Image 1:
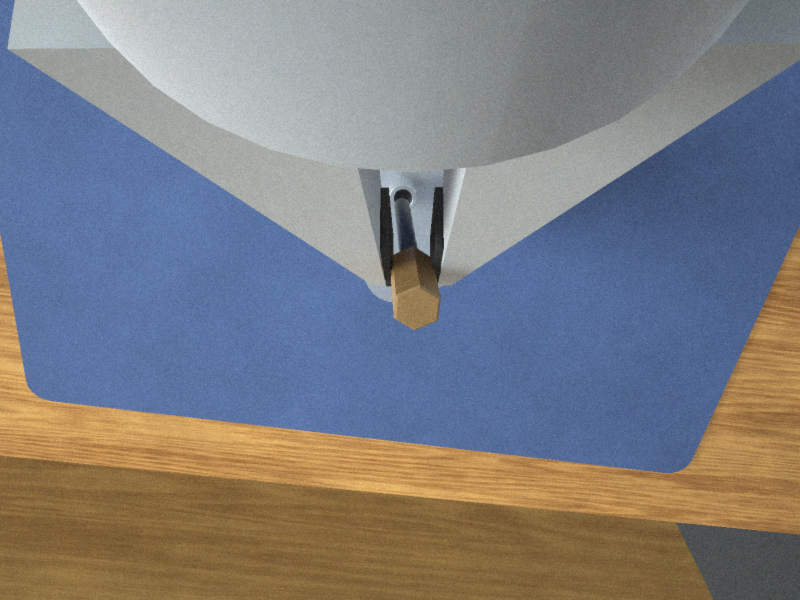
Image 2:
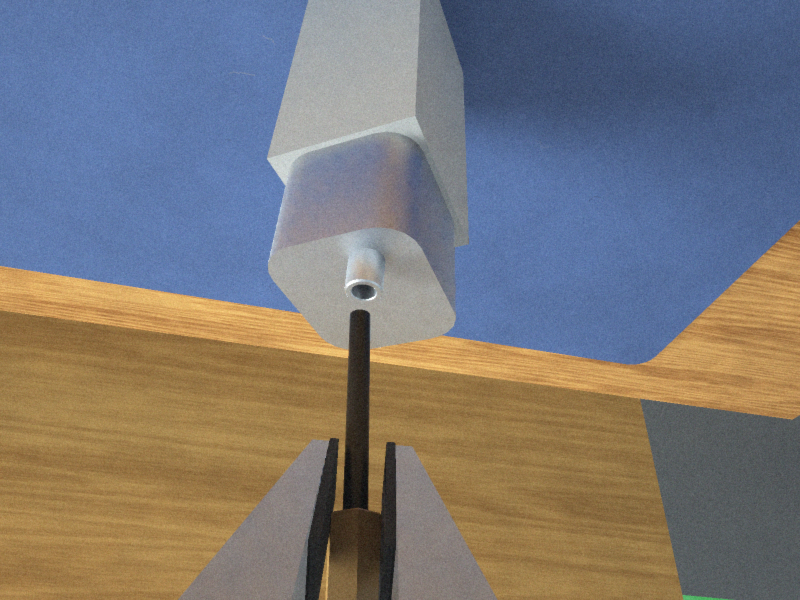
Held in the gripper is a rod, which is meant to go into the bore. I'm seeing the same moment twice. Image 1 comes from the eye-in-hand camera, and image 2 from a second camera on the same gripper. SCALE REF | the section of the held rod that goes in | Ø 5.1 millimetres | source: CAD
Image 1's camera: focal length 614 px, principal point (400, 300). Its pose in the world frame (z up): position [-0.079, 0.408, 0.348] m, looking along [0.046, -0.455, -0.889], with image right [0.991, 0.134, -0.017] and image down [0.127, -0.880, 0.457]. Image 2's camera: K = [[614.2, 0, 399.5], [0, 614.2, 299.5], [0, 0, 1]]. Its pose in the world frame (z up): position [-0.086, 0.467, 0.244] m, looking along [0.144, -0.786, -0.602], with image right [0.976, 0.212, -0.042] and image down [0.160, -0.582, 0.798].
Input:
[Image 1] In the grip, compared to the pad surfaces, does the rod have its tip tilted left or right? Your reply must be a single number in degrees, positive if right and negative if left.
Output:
-4
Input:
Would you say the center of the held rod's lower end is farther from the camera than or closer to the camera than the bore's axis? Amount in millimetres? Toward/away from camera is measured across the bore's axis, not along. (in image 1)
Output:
0.0 mm
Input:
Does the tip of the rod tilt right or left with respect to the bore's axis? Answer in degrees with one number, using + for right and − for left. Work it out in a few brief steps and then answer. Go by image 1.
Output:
Tip at (401, 205)
50 mm back along its center line: (411, 267)
If it were straight, that would be at (398, 269)
The difference has a component of 12.2 px right
At about 3.98 px/mm, that's 12.2 / 3.98 = 3.1 mm
Its tail end leans asin(3.1 / 50) = 4° that way, so its tip points left
Answer: -4
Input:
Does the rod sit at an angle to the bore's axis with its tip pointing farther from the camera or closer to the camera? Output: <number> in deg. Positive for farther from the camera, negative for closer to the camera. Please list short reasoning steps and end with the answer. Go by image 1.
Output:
If it were straight, the rod would be seen about 18° from end-on
It's seen about 18° from end-on
Its tail end leans 18 - 18 = 0°
Answer: 0
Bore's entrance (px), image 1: (403, 198)
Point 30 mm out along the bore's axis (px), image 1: (401, 230)
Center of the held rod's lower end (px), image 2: (360, 315)
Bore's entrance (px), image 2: (363, 292)
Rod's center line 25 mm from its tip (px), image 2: (357, 407)
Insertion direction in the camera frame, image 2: [0.04, -0.80, 0.60]
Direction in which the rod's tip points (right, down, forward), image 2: [-0.02, -0.80, 0.61]
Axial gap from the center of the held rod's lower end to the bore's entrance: 7.2 mm
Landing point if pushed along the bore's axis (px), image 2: (362, 292)
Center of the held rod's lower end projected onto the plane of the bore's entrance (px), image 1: (402, 198)
